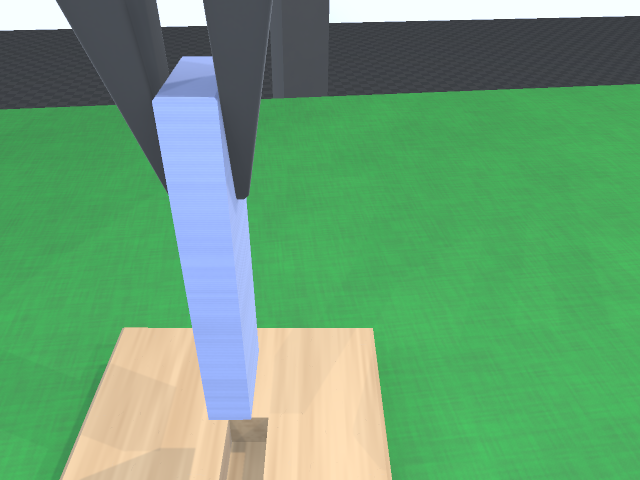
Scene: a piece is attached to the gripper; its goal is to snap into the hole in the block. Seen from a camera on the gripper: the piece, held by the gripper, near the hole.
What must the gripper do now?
It's lined up and straight, so slide it straight in.
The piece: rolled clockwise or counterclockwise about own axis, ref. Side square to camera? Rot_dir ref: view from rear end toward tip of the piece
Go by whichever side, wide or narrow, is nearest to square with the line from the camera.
clockwise
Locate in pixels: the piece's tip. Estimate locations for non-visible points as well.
(235, 384)
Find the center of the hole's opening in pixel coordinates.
(244, 453)
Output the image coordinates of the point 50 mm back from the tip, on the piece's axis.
(217, 242)
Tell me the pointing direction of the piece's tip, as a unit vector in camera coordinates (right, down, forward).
[-0.01, 0.82, 0.57]
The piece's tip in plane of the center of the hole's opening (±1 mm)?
no
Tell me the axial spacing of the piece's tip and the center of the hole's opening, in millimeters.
33 mm
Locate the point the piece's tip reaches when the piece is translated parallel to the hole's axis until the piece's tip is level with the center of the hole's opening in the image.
(243, 452)
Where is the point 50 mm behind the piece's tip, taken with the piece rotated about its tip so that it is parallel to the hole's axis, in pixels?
(218, 241)
